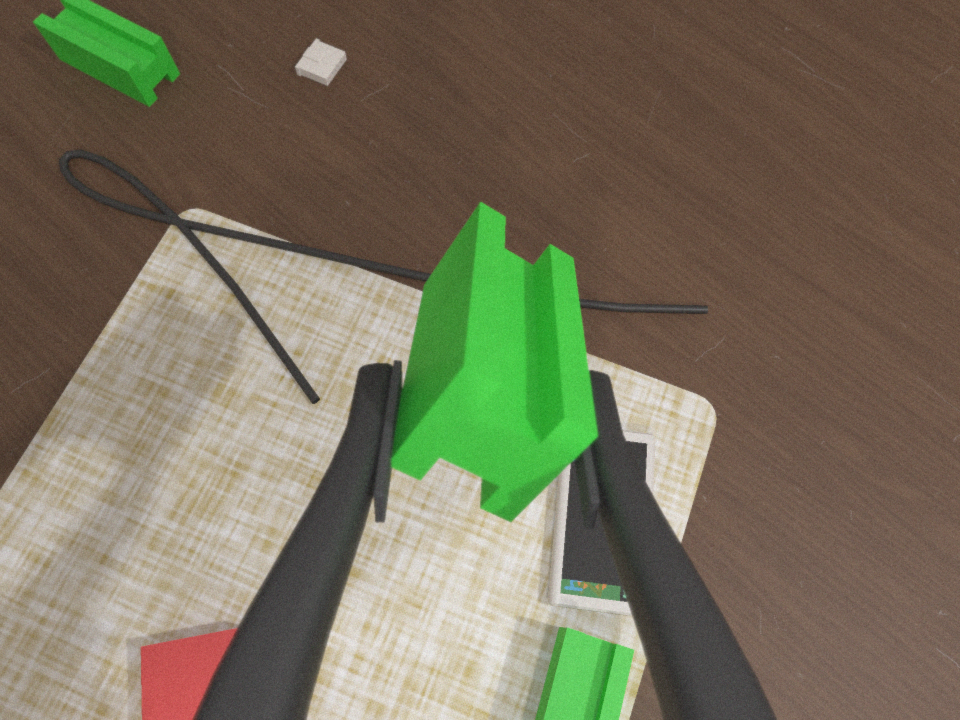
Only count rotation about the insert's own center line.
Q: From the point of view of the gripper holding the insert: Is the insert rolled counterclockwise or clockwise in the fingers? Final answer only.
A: clockwise

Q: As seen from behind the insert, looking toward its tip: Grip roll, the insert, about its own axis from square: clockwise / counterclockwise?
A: clockwise
